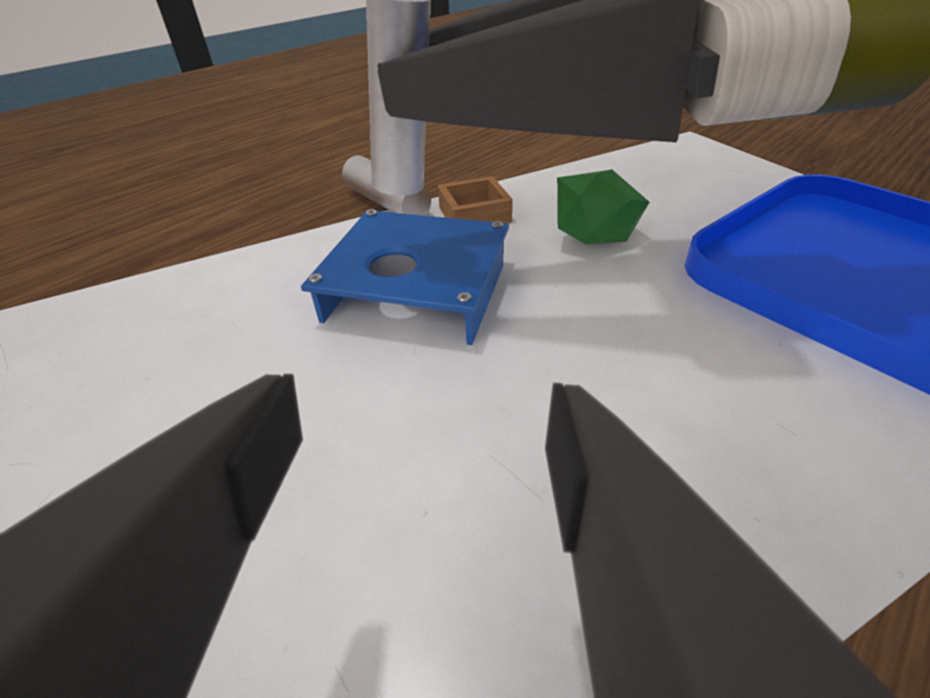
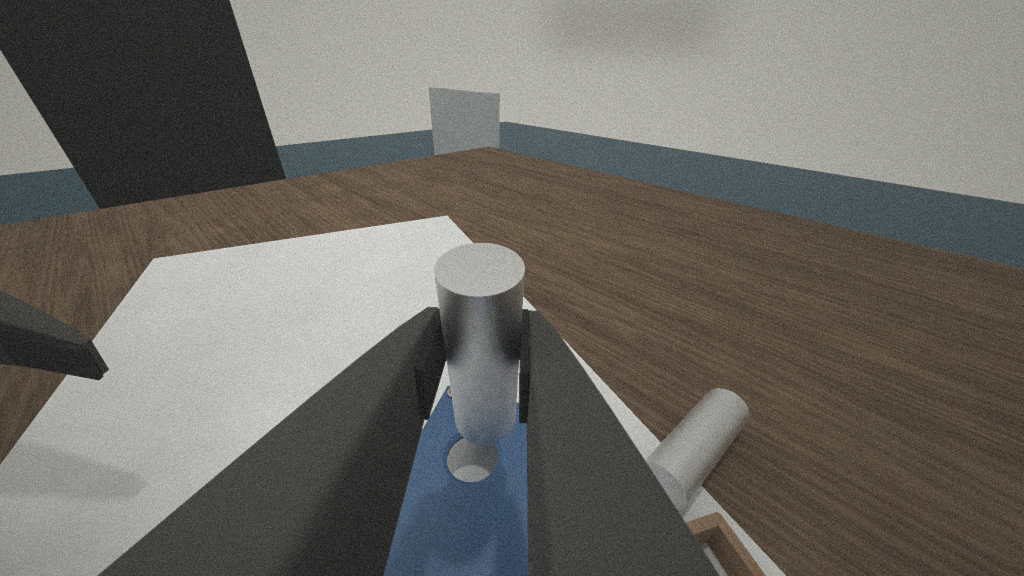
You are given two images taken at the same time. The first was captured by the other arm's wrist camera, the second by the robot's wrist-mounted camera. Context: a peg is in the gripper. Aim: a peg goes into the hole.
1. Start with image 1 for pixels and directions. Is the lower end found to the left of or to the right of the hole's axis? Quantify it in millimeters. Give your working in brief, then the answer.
Lower end at (397, 184), hole at (392, 261)
Gap along the axis ≈ 37.1 mm
Pushed straight in, it lands at (406, 253)
Its miss has a component of 15.3 px right
Scale that way ≈ 1.98 px/mm
Offset = 15.3 / 1.98 = 7.7 mm
Answer: 7.7 mm right
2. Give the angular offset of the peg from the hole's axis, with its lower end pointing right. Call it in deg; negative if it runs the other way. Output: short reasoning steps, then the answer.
Lower end at (397, 184)
50 mm back along its center line: (398, 65)
If it were straight, that would be at (382, 64)
The difference has a component of 15.3 px right
At about 2.49 px/mm, that's 15.3 / 2.49 = 6.1 mm
Its back end leans asin(6.1 / 50) = 7° that way, so its lower end points left
Answer: -7
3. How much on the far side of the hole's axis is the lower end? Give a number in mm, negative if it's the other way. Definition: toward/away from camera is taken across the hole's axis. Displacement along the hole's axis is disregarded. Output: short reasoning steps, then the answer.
Image 1: lower end at (397, 184), hole at (392, 261)
Image 2: lower end at (485, 415), hole at (472, 454)
Let g be the gap along the axis, d the offset away from image 1's camera, and s the offset to the right in image 1
s ≈ 7.8 mm
In image 1 it looks 34.8 mm out along the axis: 0.86 g + 0.52 d - 0.01 s = 34.8
In image 2 it looks 6.0 mm across the axis (right is positive): 1.0 d = 6.0
Solving: g = 36.9 mm, d = 6.0 mm
Answer: 6.0
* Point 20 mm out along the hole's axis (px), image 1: (386, 225)
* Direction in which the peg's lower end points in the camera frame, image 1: [-0.09, 0.75, 0.65]
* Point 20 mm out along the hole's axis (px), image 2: (471, 427)
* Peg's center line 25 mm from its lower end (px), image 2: (484, 377)
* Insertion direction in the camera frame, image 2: [-0.02, 0.84, 0.53]
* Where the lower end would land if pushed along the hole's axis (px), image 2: (486, 468)
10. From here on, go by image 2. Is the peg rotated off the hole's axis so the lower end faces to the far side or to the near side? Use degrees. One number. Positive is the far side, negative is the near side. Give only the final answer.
7
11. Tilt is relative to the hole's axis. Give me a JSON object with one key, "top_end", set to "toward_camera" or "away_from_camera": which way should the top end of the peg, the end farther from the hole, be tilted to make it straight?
{"top_end": "away_from_camera"}
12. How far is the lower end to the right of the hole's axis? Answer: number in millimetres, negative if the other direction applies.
6.3
